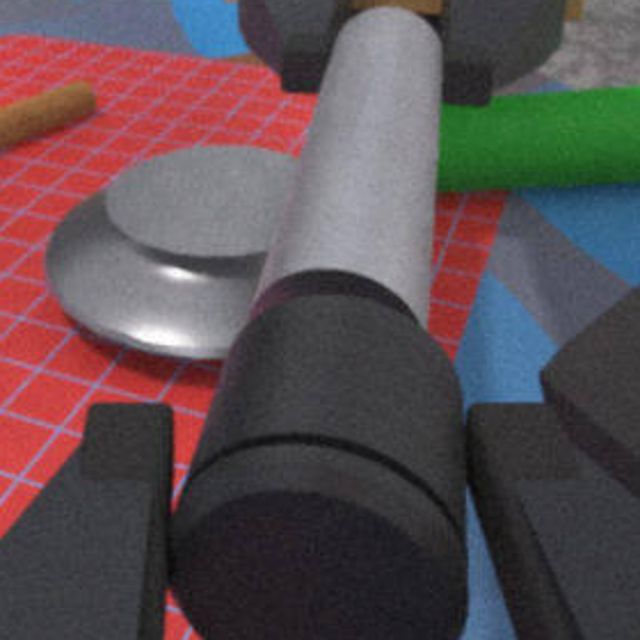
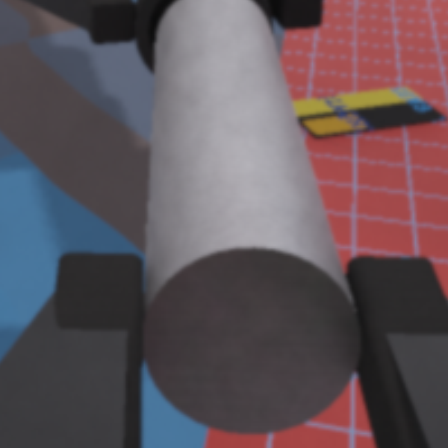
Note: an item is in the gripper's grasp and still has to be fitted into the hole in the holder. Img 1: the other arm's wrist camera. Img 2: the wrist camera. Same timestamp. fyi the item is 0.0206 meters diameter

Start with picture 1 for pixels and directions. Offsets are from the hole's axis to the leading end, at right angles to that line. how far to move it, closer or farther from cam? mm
farther, 1.2 mm
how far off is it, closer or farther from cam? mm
closer, 1.2 mm
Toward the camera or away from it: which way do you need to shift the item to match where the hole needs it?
Away
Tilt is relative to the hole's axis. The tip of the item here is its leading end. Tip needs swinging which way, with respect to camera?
Toward the camera.
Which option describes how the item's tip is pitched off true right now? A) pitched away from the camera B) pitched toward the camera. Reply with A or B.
A
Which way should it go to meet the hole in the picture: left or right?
Right
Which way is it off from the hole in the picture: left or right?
Left
